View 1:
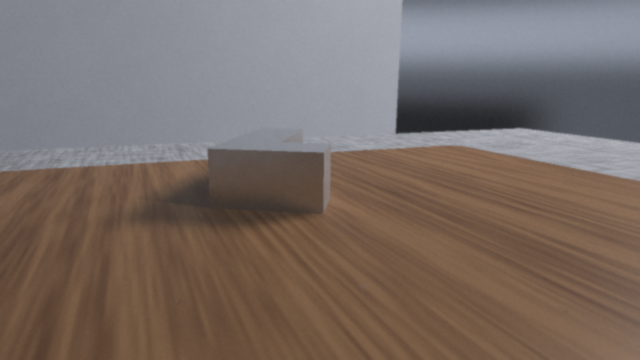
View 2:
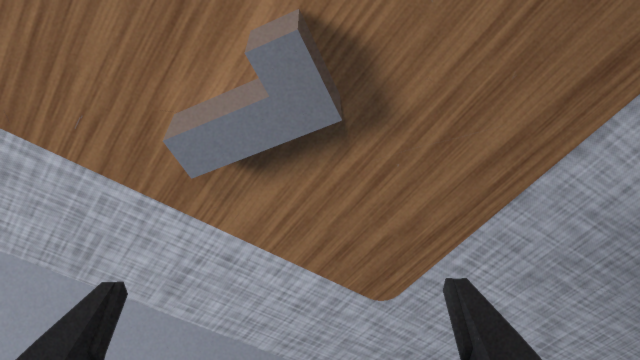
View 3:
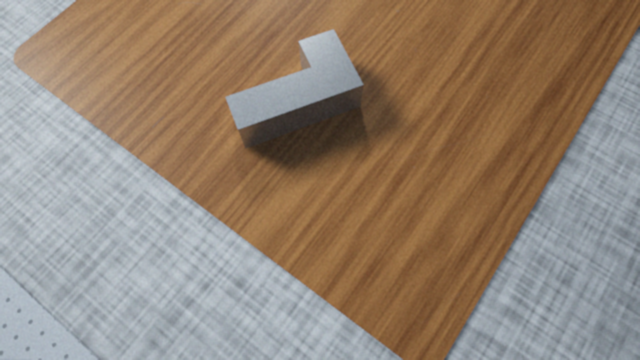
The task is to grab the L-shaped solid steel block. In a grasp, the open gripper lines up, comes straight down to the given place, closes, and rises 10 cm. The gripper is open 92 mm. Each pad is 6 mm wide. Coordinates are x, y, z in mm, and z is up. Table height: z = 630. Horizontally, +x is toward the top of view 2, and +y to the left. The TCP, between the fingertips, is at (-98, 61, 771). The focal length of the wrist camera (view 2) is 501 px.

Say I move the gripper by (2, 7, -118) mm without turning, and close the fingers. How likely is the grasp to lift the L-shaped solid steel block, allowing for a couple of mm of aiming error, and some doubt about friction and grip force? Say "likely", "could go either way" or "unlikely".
could go either way

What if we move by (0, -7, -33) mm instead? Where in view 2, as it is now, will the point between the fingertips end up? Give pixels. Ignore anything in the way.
(309, 211)

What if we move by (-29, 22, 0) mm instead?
(222, 345)

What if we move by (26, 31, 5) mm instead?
(156, 233)
